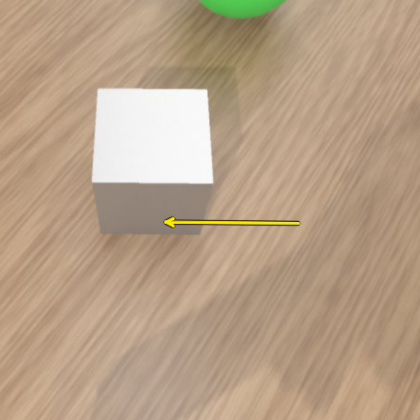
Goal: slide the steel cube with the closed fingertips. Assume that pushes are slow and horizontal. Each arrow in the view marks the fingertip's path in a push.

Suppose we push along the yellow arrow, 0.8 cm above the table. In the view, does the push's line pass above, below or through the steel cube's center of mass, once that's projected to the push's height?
Below it

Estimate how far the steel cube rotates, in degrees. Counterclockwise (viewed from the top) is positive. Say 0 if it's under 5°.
-34
